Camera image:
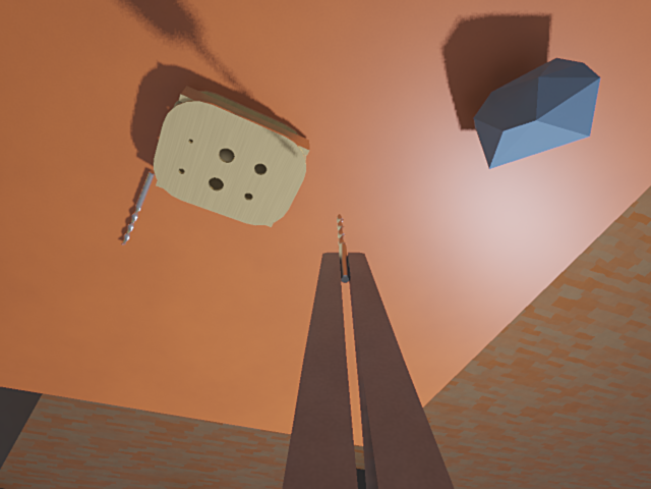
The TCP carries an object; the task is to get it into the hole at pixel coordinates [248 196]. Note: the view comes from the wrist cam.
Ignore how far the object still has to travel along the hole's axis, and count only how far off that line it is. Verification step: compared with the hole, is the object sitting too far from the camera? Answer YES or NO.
NO
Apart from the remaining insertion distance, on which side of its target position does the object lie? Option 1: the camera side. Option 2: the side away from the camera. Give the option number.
1
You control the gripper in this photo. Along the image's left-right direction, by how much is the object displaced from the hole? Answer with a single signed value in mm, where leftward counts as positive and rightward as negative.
-43.4 mm
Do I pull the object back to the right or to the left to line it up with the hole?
left
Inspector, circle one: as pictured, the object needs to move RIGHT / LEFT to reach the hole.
Left
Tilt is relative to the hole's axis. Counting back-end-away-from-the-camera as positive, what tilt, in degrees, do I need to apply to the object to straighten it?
11 degrees
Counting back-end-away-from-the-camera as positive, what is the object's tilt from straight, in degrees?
-11 degrees
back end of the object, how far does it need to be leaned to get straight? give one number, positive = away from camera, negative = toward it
+11°
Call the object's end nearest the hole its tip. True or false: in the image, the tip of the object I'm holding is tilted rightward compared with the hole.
True
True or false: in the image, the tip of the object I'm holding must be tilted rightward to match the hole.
False
